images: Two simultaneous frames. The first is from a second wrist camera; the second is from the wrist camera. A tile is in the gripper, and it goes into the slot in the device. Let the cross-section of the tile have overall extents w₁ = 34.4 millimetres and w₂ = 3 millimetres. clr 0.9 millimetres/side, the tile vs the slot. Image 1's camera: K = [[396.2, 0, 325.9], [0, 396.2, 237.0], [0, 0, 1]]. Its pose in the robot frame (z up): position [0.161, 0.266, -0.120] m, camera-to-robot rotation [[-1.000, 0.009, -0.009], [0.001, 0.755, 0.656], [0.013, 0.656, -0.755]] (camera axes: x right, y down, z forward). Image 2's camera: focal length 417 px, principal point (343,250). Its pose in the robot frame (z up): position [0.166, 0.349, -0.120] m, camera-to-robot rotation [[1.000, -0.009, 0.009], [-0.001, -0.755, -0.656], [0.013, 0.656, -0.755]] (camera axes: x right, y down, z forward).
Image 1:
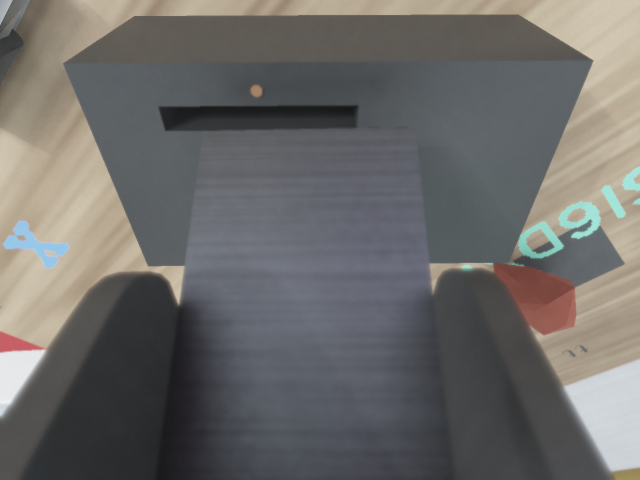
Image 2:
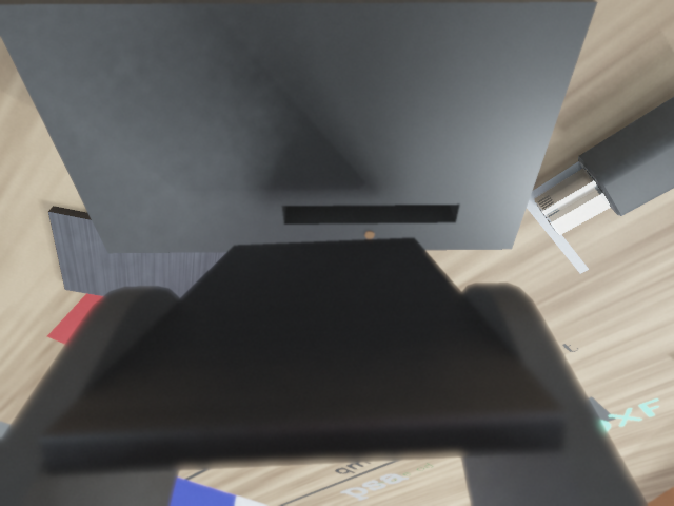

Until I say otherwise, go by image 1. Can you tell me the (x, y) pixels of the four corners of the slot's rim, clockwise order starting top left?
(158,106), (358,105), (357,129), (165,131)

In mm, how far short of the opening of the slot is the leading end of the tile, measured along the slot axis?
9.0 mm

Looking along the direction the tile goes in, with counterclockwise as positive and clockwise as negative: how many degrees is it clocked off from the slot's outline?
2°

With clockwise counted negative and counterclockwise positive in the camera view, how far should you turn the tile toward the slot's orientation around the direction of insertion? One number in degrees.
-2°

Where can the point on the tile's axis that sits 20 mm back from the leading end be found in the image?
(307,246)

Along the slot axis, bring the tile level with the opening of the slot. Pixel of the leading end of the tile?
(310,111)

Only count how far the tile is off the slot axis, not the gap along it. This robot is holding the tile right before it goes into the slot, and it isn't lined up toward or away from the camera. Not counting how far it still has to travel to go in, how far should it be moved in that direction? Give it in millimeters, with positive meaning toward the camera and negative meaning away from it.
-3.3 mm

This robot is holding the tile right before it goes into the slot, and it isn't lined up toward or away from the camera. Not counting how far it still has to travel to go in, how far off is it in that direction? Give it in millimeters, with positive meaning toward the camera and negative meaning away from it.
+3.3 mm

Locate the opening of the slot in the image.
(260,118)

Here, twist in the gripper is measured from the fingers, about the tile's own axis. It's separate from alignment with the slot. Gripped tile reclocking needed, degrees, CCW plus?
-2°

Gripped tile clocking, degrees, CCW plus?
+2°

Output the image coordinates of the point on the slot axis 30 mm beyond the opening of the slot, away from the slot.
(233,219)

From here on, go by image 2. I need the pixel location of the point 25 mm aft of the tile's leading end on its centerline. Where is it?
(320,292)

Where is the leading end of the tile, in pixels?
(324,248)

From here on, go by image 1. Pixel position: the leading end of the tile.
(309,133)

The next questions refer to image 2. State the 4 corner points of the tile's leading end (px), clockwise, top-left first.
(234,244), (414,237), (414,252), (236,259)

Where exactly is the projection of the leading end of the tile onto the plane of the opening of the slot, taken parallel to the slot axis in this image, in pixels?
(325,220)

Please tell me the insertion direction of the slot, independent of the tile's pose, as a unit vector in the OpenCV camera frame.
[-0.01, -0.66, 0.75]

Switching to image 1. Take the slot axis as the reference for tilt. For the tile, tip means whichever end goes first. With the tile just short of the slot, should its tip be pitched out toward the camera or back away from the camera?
Back away from the camera

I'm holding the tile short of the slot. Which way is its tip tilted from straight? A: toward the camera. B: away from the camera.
A

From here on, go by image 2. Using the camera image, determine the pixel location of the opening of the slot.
(370,214)

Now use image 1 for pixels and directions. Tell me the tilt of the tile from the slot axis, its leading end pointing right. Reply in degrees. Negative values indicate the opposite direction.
-5

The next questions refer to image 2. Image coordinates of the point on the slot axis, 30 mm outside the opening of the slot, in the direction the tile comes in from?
(382,330)

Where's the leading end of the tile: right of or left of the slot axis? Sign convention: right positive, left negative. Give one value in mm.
-9.3

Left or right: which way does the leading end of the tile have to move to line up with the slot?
right

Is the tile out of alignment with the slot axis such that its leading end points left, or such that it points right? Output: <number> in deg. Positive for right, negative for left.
-1
